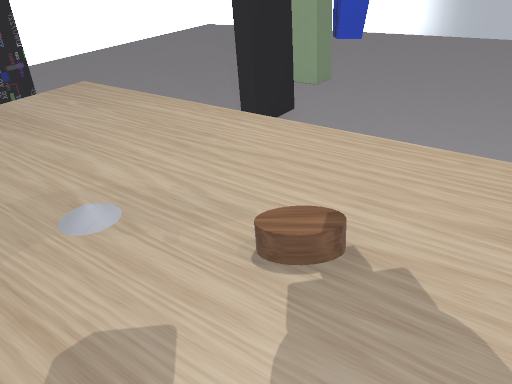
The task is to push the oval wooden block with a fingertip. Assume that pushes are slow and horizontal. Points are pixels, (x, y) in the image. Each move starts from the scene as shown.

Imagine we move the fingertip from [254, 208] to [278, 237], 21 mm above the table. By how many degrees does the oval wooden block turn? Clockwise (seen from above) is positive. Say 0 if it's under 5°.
-45

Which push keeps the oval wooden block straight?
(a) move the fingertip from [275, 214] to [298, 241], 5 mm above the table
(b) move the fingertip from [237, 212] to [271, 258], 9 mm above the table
(a)

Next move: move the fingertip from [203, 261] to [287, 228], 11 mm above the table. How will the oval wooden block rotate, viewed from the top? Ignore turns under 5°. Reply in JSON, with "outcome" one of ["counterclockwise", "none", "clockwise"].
{"outcome": "clockwise"}

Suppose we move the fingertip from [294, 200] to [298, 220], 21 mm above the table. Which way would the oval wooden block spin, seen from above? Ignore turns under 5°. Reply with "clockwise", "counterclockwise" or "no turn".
no turn

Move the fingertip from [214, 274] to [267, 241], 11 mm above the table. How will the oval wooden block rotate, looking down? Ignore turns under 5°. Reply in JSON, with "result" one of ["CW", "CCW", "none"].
{"result": "CW"}

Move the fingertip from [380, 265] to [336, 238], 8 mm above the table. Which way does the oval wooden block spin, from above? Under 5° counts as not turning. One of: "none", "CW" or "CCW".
CCW

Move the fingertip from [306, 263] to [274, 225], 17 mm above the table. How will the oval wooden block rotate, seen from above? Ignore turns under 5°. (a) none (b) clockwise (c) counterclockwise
b

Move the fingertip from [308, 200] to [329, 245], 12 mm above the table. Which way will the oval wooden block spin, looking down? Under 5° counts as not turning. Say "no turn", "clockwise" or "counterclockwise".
clockwise

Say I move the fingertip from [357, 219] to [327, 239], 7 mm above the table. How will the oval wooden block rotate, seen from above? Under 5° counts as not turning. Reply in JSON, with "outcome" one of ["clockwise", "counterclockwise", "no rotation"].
{"outcome": "clockwise"}
